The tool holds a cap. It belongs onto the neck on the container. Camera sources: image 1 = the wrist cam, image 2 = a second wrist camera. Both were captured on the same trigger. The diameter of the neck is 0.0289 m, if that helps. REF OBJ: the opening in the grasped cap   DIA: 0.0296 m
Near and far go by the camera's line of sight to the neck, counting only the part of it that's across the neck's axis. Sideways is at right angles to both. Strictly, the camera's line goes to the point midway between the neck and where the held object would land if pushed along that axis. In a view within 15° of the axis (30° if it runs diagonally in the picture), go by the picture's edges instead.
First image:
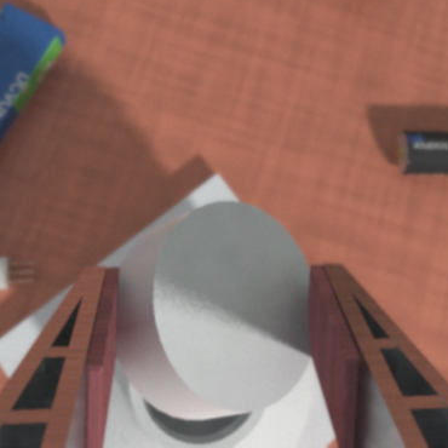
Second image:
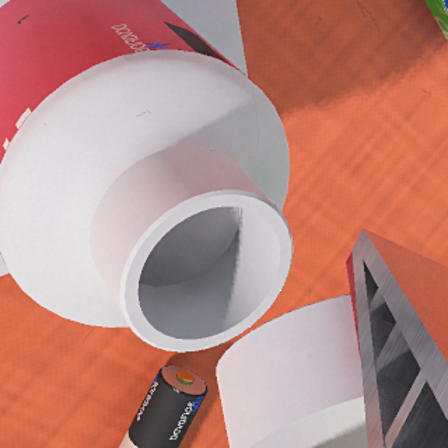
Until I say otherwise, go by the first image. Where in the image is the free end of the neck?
(202, 375)

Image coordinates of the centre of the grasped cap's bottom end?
(194, 315)

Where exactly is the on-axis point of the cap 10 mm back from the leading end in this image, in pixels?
(226, 304)

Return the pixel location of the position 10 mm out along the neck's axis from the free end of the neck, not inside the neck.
(204, 377)

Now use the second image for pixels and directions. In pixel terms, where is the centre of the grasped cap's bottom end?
(327, 342)

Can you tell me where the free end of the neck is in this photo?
(212, 273)

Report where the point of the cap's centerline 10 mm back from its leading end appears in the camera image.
(344, 408)

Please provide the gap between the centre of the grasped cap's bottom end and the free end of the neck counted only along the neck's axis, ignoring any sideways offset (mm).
20 mm

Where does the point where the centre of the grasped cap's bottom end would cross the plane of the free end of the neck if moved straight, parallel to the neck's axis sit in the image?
(270, 272)

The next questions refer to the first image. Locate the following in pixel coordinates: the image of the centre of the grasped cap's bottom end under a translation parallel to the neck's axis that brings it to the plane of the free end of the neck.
(191, 319)

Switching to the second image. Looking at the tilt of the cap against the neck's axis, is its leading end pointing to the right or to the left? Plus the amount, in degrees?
right, 23 degrees

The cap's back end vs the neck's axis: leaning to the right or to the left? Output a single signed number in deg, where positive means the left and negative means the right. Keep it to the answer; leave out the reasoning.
+23

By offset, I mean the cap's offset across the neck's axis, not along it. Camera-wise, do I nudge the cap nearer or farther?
nearer

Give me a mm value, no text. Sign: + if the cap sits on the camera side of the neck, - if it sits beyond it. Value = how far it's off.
-8

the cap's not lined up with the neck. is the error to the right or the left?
to the right

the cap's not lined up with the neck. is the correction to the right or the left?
to the left

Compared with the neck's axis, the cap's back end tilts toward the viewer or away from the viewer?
away

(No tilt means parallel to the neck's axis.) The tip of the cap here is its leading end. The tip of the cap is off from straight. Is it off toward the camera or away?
toward

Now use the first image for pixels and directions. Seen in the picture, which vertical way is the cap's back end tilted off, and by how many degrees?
Up, 7°

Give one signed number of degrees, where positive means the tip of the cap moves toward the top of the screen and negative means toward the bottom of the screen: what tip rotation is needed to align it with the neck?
7
